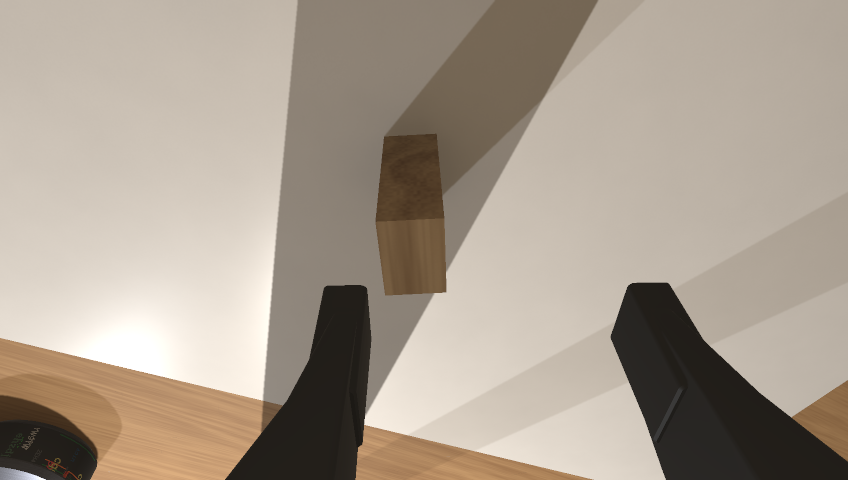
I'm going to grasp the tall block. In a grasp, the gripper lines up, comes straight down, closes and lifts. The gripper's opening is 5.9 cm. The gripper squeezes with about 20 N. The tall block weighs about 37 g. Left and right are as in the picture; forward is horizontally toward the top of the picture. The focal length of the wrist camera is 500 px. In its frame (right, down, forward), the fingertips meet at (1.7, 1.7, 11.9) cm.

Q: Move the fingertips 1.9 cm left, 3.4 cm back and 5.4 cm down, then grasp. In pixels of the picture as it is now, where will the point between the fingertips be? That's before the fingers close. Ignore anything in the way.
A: (413, 273)

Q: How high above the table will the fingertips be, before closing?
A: 7.9 cm

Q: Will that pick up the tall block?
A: No.

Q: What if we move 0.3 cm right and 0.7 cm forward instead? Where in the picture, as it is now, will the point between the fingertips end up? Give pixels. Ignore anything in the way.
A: (511, 291)

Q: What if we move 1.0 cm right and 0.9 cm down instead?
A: (529, 285)

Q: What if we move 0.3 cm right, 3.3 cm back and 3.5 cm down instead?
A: (480, 306)

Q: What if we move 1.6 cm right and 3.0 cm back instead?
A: (542, 390)
